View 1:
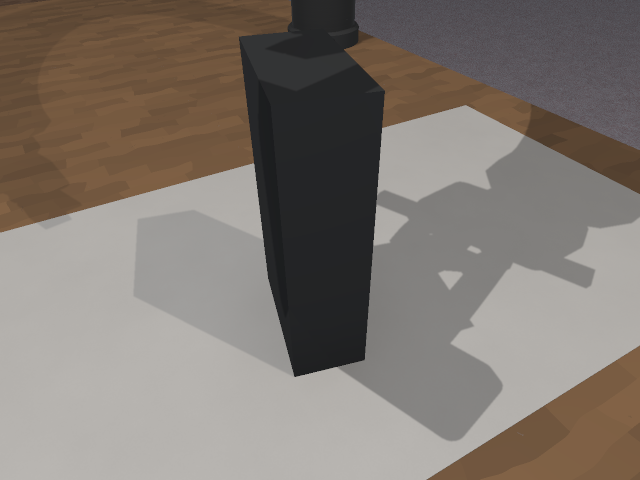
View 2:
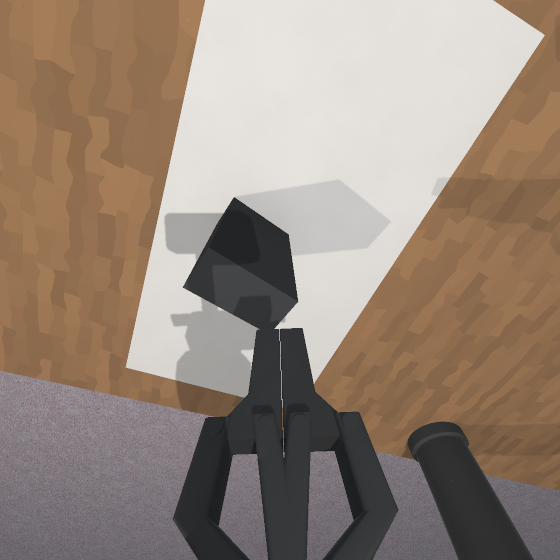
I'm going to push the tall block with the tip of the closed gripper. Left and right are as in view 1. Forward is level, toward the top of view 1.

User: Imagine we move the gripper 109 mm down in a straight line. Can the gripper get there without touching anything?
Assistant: No.
